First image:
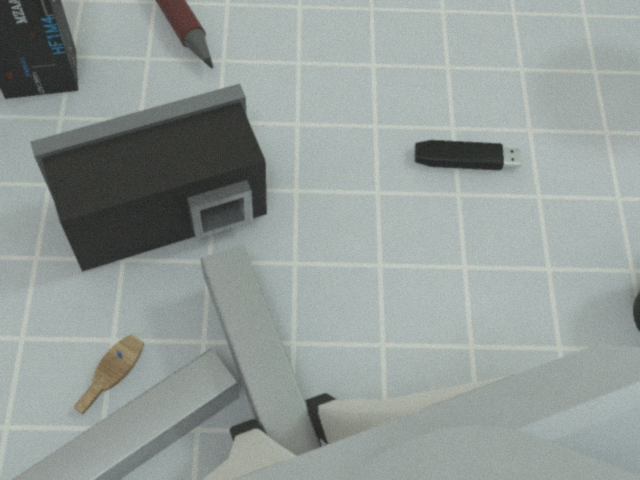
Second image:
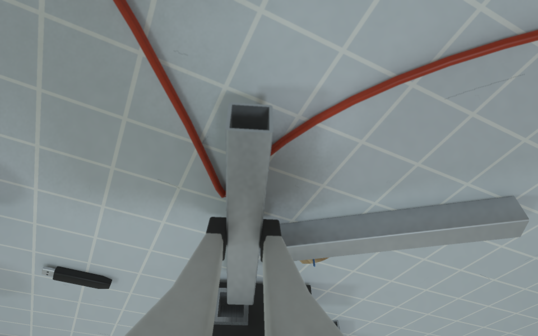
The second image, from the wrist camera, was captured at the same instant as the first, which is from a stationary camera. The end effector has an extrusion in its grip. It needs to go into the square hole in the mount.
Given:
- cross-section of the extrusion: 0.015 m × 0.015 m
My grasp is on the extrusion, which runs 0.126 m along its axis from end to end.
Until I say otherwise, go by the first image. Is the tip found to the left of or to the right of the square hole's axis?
Left
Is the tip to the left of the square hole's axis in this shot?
Yes
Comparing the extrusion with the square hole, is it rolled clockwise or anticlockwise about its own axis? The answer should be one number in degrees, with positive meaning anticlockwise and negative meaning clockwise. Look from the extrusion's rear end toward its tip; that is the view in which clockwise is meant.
0.0
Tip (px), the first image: (223, 261)
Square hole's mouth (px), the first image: (223, 215)
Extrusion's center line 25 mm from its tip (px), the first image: (248, 326)
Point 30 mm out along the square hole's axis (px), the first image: (252, 290)
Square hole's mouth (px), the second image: (231, 304)
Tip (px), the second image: (240, 291)
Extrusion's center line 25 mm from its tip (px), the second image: (242, 270)
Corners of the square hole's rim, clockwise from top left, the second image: (219, 292), (244, 292), (243, 317), (217, 316)
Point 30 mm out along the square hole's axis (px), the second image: (231, 281)
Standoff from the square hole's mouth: 16.7 mm
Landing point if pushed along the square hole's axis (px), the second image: (240, 304)
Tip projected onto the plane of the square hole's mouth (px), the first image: (208, 220)
